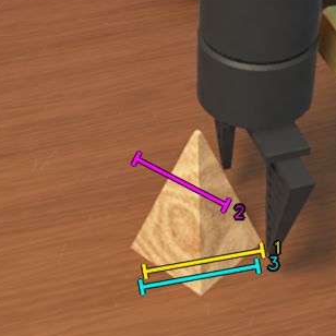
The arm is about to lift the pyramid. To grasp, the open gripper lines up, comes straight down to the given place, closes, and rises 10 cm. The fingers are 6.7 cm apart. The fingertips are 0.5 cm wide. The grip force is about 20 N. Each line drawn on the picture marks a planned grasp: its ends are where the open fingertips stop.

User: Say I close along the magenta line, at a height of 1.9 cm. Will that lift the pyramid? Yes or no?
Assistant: No
